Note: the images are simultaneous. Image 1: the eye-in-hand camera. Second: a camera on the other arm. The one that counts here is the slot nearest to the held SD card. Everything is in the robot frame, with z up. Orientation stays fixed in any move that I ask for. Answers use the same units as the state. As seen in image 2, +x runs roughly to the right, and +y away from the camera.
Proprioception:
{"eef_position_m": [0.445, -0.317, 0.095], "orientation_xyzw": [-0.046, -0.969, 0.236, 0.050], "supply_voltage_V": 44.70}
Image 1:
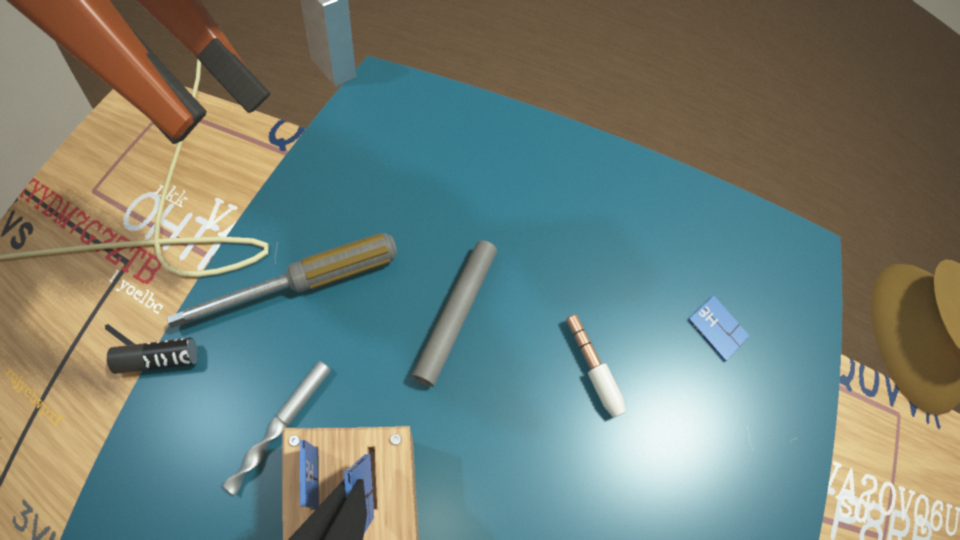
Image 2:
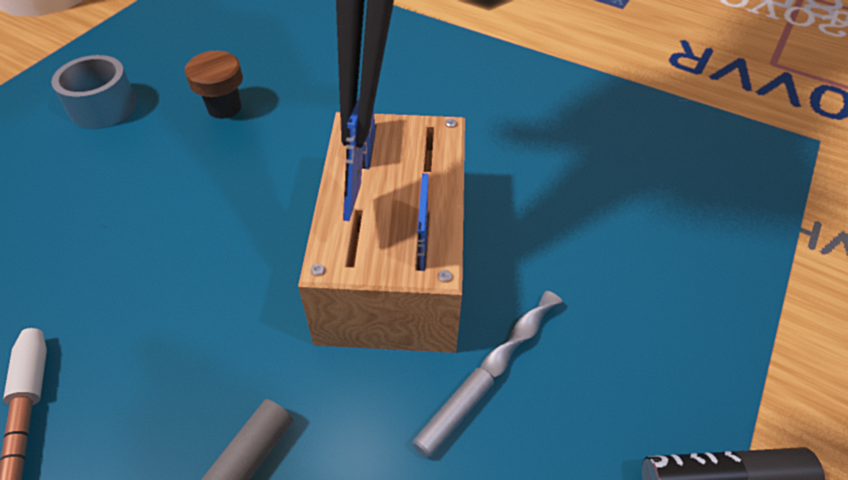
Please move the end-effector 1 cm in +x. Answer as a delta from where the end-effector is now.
[0.010, 0.000, 0.000]
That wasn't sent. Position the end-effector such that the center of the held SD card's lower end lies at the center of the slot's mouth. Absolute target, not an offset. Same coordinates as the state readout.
[0.445, -0.321, 0.083]
